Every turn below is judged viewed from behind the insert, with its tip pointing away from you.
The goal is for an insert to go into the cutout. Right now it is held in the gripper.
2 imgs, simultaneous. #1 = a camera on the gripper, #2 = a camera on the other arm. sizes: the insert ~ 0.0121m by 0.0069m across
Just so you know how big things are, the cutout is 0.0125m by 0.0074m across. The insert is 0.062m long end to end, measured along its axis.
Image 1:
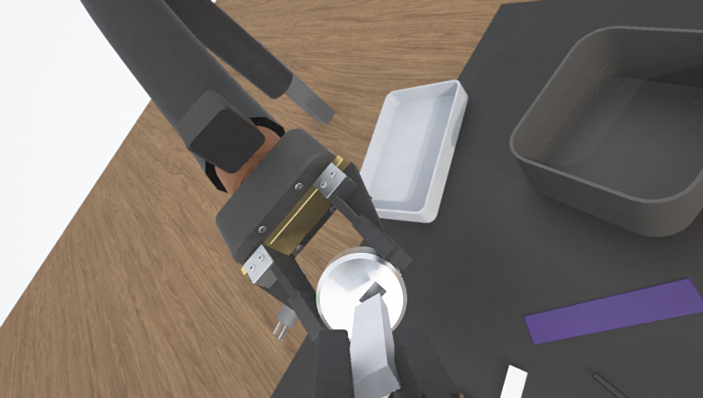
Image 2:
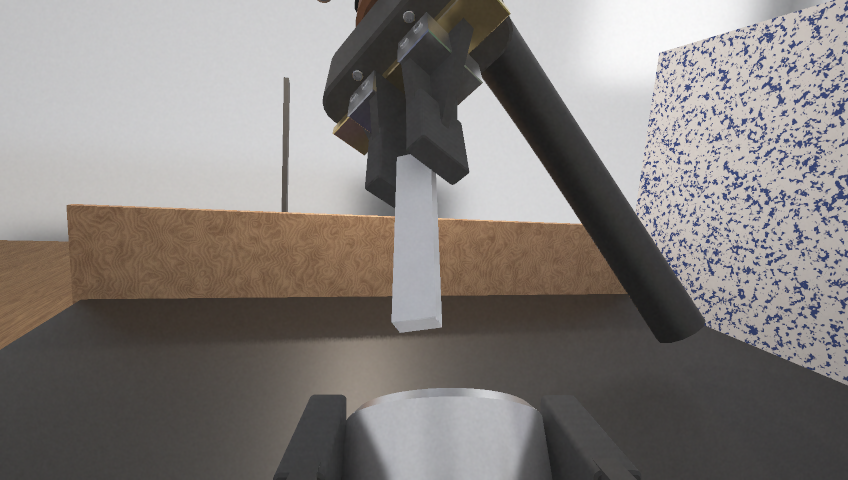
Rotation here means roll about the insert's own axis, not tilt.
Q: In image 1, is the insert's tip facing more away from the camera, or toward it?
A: away
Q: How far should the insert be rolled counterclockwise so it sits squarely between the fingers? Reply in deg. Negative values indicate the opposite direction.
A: -30
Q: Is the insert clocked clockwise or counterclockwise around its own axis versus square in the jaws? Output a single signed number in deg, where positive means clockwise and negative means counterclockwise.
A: -30
